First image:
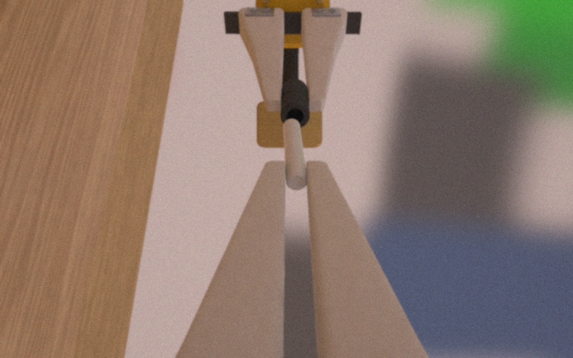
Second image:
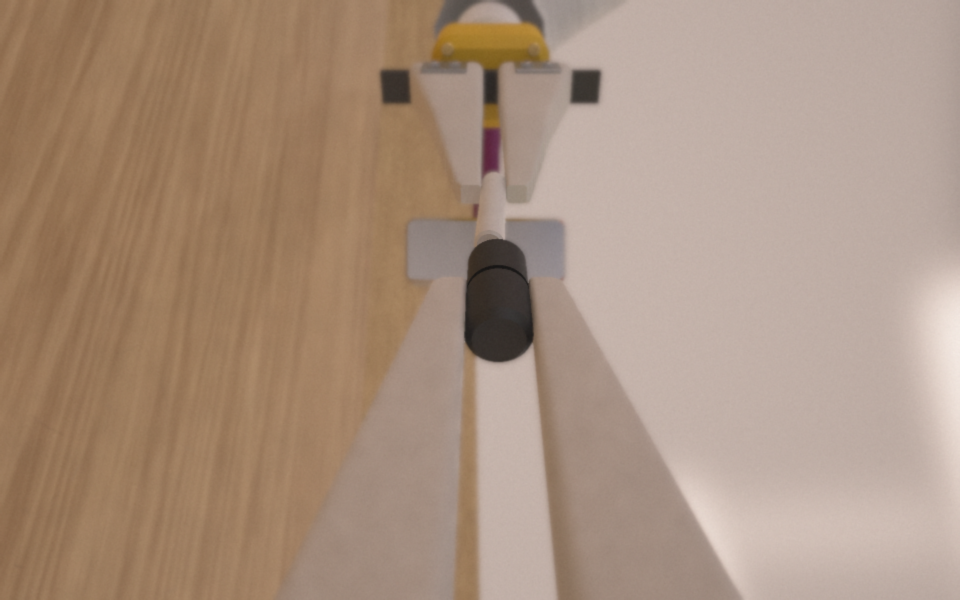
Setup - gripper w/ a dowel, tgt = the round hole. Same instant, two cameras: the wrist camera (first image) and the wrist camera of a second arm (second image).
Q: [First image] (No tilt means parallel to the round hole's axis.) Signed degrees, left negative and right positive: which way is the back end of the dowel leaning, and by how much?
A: +2°
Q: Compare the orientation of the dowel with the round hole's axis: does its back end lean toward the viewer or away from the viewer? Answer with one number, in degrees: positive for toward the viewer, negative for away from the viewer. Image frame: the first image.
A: 3
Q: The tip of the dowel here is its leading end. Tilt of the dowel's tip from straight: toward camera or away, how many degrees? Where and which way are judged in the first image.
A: Away, 3°
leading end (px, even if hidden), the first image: x=291, y=125
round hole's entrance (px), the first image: x=295, y=116
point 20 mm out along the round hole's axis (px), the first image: x=295, y=144
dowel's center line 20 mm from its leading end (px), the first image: x=294, y=153
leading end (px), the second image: x=489, y=245
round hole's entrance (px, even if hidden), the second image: x=496, y=263
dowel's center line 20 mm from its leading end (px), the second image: x=492, y=207
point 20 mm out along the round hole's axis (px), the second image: x=495, y=217
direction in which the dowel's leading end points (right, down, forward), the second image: [-0.04, 0.50, -0.86]
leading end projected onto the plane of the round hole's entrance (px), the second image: x=489, y=262
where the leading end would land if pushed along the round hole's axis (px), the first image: x=291, y=116
